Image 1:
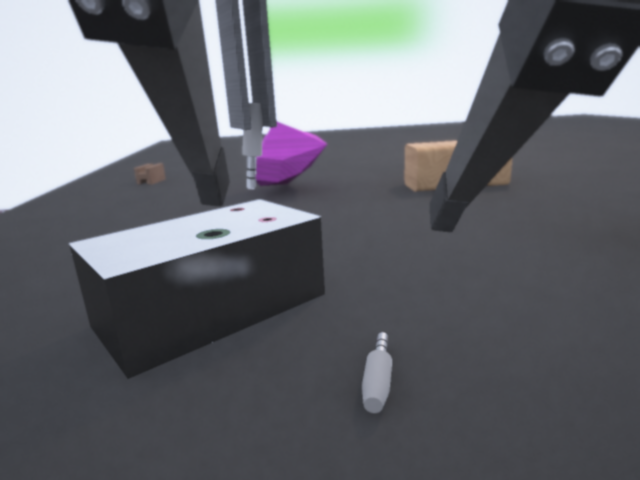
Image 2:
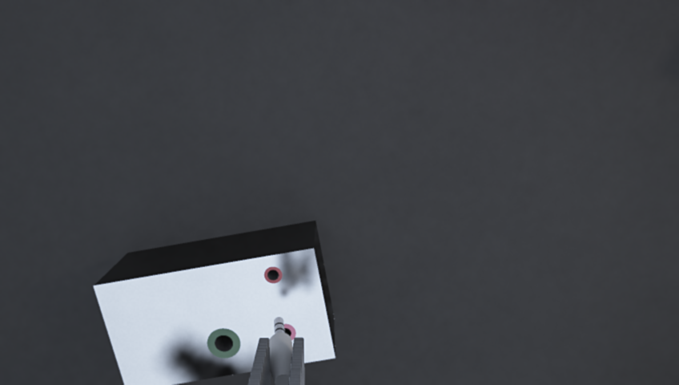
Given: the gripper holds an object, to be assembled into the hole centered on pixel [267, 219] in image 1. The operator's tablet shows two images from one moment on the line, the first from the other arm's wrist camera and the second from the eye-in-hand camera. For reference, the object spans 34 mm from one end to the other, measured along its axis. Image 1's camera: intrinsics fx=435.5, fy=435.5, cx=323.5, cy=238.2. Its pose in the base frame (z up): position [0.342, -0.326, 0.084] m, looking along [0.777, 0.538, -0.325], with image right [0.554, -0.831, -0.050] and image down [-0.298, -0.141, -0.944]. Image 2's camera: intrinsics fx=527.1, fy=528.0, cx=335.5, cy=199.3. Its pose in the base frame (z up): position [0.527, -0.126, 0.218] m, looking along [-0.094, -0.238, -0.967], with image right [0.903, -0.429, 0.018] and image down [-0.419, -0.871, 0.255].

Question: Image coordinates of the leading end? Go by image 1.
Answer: x=250, y=188
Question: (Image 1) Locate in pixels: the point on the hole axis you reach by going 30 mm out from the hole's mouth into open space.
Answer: x=260, y=144
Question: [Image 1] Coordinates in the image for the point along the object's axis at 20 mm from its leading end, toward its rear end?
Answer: x=252, y=139
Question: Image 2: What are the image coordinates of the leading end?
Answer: x=278, y=320
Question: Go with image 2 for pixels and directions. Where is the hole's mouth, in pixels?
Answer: x=285, y=333
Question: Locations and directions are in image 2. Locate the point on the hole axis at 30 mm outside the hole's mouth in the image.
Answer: x=279, y=378
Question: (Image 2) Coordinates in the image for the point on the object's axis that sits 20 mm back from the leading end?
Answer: x=281, y=353
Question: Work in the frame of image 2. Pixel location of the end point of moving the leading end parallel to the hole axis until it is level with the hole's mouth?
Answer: x=281, y=306
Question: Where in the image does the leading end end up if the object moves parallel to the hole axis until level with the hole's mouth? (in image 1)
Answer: x=253, y=214
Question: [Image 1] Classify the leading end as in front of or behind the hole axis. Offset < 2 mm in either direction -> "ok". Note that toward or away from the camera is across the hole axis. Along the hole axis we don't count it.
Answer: Behind
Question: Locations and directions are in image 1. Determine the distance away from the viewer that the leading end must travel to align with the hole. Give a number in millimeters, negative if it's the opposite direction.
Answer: -10.0
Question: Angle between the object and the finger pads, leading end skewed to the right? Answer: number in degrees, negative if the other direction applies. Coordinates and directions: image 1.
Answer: -7
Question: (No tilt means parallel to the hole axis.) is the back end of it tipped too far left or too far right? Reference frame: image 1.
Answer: right
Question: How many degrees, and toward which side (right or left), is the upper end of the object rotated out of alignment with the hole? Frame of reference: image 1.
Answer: 8° to the right
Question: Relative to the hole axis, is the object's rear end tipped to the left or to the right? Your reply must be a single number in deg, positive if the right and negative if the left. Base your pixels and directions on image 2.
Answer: 8
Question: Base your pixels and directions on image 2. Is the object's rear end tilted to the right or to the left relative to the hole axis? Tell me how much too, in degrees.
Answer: 8° right
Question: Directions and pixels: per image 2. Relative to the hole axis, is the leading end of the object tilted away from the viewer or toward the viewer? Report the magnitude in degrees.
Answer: 2° toward
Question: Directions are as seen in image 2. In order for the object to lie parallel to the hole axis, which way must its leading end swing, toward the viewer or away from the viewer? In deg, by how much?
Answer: 2° away
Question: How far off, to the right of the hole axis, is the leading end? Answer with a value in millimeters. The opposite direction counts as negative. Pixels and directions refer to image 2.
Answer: -3.4
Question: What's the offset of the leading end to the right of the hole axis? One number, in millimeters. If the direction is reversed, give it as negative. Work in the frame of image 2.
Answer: -3.4
